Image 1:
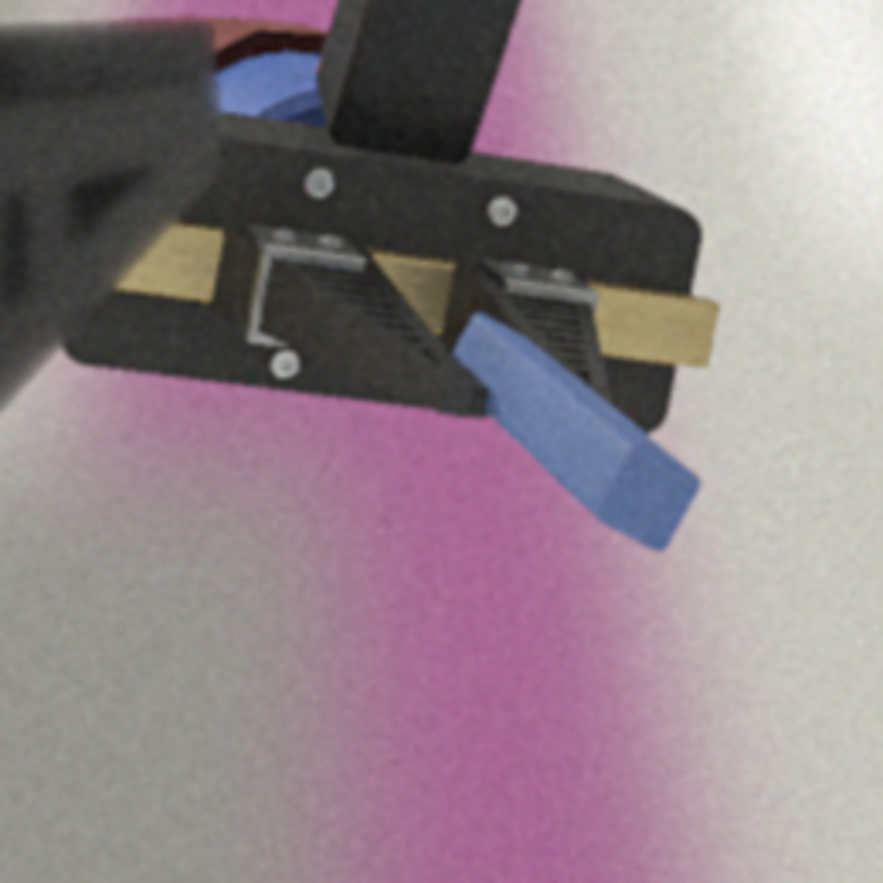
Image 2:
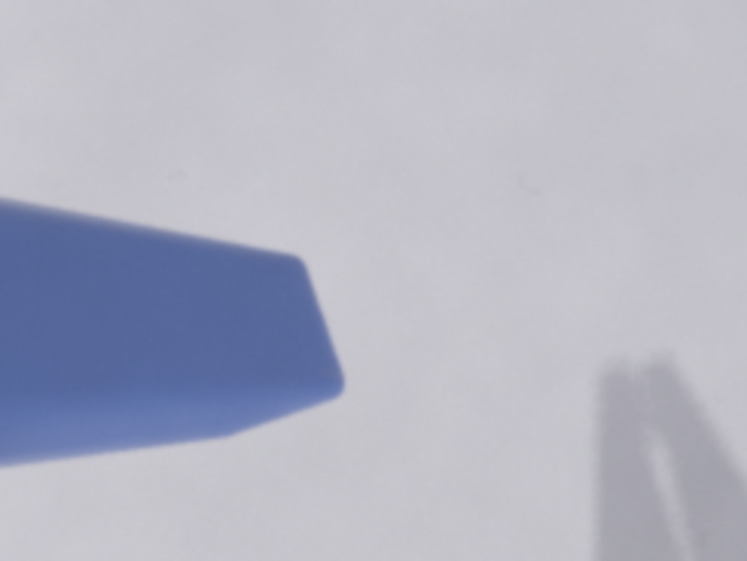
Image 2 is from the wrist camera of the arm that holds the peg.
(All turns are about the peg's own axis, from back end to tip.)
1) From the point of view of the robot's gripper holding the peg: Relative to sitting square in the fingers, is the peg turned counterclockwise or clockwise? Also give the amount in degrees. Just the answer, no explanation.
Counterclockwise, 20 deg

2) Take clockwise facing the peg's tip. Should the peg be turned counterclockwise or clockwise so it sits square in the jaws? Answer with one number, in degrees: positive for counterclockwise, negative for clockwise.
20

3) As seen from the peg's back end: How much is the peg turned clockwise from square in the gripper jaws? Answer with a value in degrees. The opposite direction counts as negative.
-20
